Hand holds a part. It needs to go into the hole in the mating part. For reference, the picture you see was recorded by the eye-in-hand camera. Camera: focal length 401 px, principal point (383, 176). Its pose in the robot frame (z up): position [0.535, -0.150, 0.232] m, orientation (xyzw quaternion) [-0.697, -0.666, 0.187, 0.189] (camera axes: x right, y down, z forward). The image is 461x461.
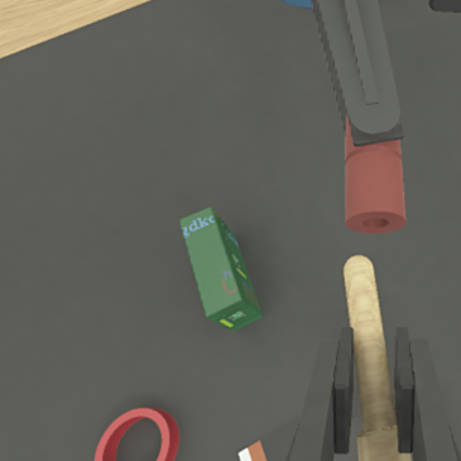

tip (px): (356, 256)
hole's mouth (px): (375, 223)
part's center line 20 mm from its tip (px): (371, 364)
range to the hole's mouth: 9.6 cm
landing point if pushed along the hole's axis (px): (356, 205)
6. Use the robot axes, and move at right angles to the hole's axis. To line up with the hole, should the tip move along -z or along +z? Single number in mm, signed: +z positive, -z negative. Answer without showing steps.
-11.0
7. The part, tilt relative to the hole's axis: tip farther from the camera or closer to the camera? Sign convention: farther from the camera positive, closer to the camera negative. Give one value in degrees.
0
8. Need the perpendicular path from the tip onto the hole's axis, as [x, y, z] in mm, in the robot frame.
[-0.6, 4.0, -11.0]
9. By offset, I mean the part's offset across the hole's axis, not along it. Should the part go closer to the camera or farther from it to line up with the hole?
Farther
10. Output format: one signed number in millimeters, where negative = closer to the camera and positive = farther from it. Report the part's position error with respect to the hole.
-10.8
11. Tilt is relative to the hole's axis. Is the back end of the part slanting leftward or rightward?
It slants rightward.
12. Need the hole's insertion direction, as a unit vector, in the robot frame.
[-1.00, 0.00, 0.05]
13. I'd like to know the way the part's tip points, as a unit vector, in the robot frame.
[-0.99, -0.12, 0.05]
